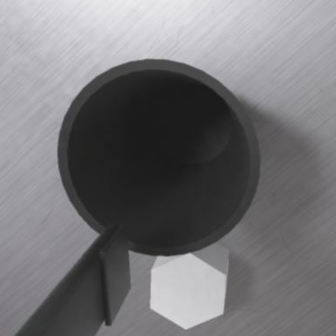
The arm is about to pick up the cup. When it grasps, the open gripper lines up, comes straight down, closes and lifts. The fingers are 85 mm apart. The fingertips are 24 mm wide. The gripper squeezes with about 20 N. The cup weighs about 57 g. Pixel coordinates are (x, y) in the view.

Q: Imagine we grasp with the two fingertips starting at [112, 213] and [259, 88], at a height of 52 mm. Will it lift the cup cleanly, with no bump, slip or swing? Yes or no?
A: Yes
